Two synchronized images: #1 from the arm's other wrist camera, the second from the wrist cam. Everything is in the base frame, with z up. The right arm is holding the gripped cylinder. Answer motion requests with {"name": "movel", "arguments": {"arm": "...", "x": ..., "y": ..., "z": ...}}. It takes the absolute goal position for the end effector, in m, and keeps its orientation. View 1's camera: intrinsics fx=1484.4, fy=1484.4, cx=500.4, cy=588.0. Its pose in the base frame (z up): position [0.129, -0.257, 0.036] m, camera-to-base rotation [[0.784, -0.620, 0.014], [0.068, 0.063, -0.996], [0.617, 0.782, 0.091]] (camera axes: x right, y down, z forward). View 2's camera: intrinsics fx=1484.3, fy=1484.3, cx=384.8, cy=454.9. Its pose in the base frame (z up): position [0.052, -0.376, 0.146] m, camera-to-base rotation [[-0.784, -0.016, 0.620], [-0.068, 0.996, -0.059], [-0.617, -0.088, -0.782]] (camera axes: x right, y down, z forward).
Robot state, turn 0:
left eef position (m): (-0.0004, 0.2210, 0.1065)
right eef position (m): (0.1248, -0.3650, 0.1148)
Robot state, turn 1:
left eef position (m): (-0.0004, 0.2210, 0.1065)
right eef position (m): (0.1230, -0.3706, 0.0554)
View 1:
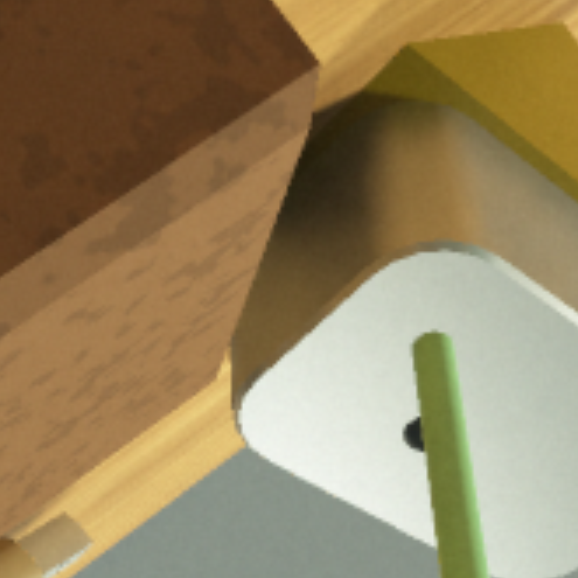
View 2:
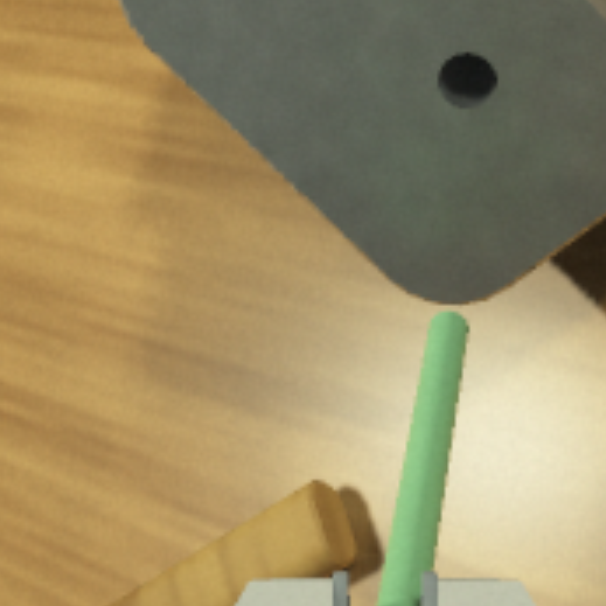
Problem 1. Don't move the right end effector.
{"name": "movel", "arguments": {"arm": "right", "x": 0.1230, "y": -0.3706, "z": 0.0554}}

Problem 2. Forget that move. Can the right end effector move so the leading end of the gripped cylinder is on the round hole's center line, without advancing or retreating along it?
{"name": "movel", "arguments": {"arm": "right", "x": 0.1148, "y": -0.3871, "z": 0.0673}}
